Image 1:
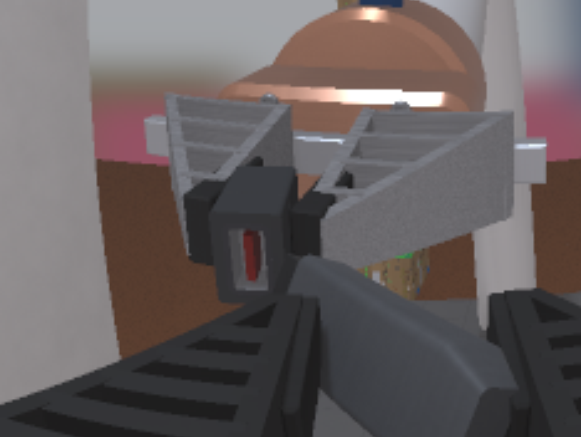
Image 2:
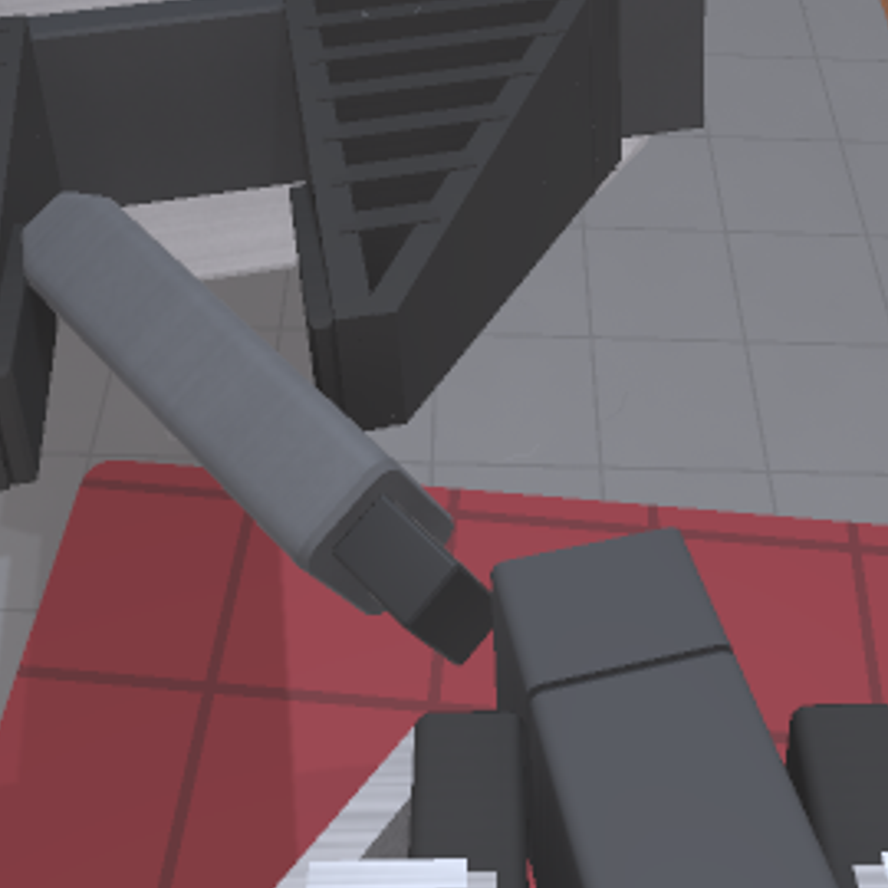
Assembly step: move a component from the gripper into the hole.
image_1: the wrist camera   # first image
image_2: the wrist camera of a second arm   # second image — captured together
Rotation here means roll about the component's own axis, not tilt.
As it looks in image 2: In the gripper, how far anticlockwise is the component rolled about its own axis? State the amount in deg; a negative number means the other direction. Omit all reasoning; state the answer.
24

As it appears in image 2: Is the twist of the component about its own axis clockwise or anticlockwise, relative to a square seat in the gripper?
Anticlockwise
